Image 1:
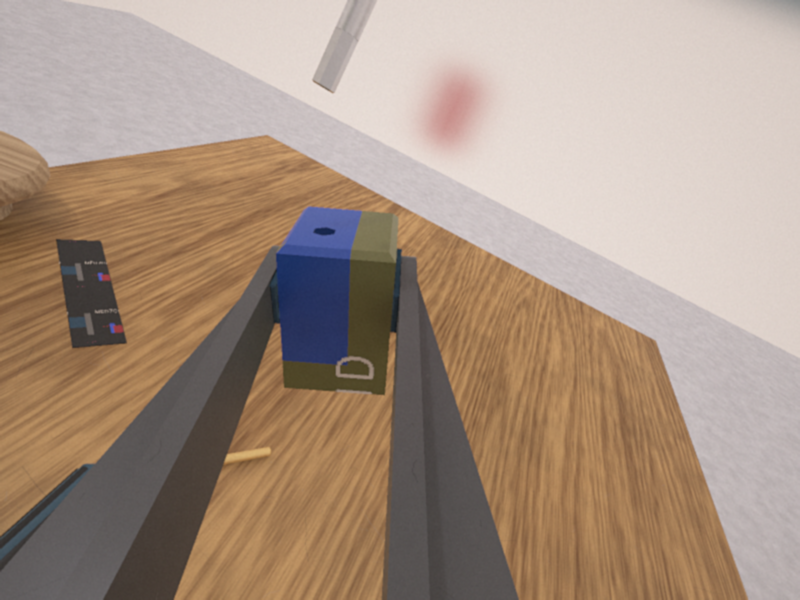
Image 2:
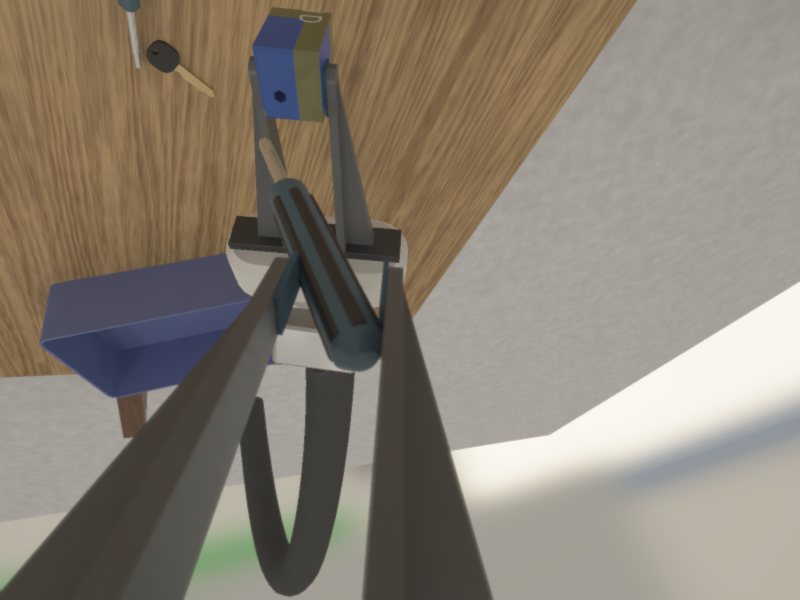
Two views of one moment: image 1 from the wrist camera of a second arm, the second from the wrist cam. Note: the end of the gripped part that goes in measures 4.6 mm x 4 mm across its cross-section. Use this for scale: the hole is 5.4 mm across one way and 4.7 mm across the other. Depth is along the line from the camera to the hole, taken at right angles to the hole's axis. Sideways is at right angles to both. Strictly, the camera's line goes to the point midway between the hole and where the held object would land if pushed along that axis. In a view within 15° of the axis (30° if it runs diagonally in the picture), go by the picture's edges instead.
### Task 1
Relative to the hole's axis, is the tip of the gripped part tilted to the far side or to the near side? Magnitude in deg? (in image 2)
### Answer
Far side, 20°
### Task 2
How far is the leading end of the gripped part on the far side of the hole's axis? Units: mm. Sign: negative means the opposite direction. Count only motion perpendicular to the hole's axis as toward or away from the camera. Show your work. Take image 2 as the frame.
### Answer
Image 2: tip at (264, 143), hole at (280, 96)
Image 1: tip at (322, 87), hole at (324, 231)
Let g be the gap along the axis, d the offset away from image 2's camera, and s the offset to the right in image 2
s ≈ 0.8 mm
In image 2 it looks 16.8 mm out along the axis: 0.53 g + 0.85 d = 16.8
In image 1 it looks 26.6 mm out along the axis: 0.93 g - 0.29 d - 0.21 s = 26.6
Solving: g = 29.3 mm, d = 1.5 mm
So: 1.5
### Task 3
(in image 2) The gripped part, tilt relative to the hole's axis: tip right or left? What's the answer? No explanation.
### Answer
Left
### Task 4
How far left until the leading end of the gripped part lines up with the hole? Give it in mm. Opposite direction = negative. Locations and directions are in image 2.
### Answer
0.8
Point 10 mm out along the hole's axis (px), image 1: (324, 186)
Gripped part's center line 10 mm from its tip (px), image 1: (346, 34)
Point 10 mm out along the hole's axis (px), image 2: (274, 110)
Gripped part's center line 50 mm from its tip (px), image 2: (297, 215)
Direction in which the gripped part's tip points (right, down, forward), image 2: [-0.38, -0.65, 0.65]
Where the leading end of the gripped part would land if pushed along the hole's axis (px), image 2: (280, 100)
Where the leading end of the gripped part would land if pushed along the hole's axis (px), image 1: (323, 234)
